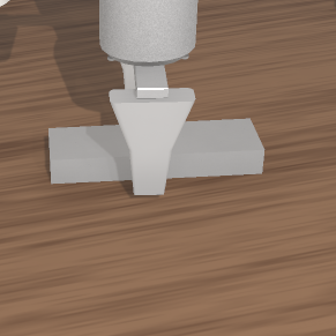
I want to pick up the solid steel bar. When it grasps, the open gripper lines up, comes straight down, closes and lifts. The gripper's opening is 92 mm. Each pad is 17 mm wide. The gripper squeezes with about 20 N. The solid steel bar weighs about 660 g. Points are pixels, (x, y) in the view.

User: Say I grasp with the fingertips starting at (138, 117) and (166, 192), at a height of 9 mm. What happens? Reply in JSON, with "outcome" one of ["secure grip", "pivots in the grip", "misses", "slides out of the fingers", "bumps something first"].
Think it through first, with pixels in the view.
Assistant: Way in: clear.
The fingers overlap it by 8 mm from their tips.
Width at the pads: 40 mm
Once gripped, the pads press on it head-on.
Weight: about 660 g
Center of mass: (152, 150), 2 mm horizontally from the middle of where it's gripped
The pads can hold that.
Answer: {"outcome": "secure grip"}
